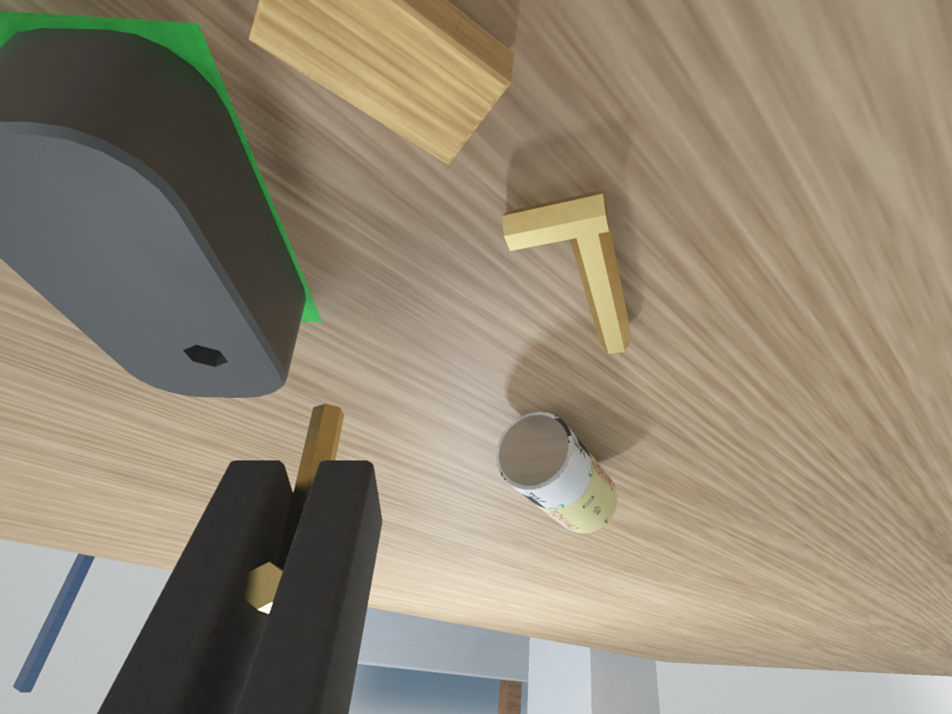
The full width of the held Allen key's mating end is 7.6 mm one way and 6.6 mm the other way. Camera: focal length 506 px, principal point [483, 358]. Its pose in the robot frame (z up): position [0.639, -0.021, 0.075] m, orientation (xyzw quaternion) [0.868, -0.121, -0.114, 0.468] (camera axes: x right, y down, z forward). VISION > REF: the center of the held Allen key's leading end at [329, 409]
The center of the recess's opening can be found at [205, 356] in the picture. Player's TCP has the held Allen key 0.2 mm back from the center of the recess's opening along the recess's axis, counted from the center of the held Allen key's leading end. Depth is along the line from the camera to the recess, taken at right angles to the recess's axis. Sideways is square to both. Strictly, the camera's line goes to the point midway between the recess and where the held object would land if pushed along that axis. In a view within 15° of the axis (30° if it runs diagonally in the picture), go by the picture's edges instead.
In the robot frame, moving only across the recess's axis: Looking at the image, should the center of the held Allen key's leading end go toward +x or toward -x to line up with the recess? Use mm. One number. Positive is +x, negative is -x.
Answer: -10

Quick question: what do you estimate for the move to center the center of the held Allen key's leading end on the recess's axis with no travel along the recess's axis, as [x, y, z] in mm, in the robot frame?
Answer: [-10.5, 28.2, 1.6]

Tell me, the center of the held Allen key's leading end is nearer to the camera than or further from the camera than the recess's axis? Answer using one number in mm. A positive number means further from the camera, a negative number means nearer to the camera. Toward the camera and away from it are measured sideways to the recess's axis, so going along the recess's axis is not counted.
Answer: 13

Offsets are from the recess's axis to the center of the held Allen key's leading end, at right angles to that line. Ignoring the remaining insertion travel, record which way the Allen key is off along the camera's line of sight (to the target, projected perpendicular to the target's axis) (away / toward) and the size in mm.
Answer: Away, 13 mm

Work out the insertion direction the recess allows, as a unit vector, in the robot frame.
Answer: [-0.08, 0.03, -1.00]

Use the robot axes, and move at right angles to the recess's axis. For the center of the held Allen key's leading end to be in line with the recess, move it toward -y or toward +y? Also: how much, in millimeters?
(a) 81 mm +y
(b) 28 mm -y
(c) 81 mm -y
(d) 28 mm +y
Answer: d

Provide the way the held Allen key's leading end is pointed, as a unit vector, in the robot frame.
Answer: [-0.06, 0.02, -1.00]
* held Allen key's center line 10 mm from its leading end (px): [320, 448]
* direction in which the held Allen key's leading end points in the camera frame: [0.03, -0.84, 0.54]
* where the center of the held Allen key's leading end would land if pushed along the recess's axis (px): [329, 408]
